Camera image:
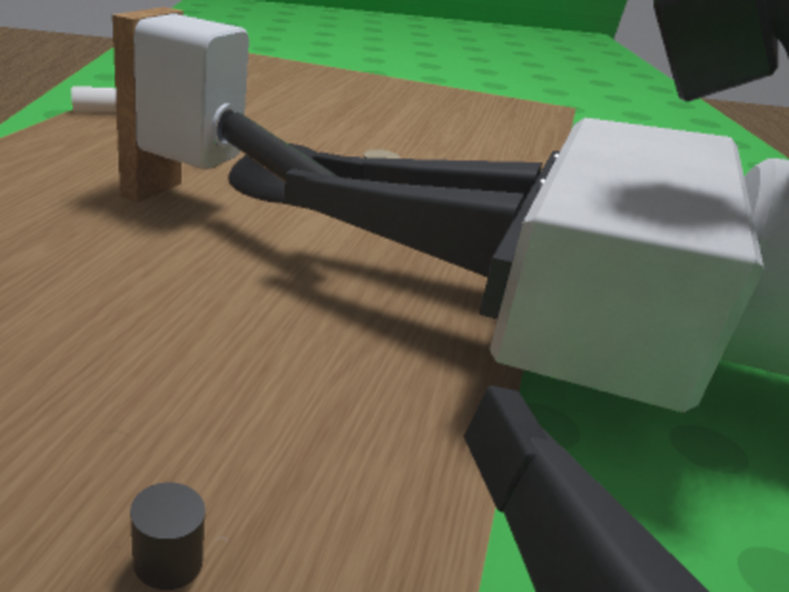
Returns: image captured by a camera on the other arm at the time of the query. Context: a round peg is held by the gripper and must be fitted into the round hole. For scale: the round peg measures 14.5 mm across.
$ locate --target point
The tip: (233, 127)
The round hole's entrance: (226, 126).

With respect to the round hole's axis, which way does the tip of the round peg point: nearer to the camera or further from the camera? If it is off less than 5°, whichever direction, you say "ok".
Further
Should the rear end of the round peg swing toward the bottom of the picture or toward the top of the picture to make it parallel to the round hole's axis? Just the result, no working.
Up
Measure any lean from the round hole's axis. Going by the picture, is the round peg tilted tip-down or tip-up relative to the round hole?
tip-up
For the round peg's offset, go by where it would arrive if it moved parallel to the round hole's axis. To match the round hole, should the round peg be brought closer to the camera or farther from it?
Closer
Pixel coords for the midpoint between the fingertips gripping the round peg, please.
(301, 177)
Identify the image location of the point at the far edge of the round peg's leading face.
(243, 130)
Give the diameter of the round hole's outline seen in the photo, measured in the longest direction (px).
35
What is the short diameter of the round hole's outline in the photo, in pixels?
18
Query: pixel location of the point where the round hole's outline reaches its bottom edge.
(222, 143)
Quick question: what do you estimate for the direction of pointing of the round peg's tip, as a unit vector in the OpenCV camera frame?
[-0.62, -0.59, 0.51]
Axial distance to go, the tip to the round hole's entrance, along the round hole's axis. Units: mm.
2 mm
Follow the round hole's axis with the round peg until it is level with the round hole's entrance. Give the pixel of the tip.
(229, 126)
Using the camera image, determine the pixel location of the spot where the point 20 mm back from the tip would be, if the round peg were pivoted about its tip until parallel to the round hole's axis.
(269, 137)
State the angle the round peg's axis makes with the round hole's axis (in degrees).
18
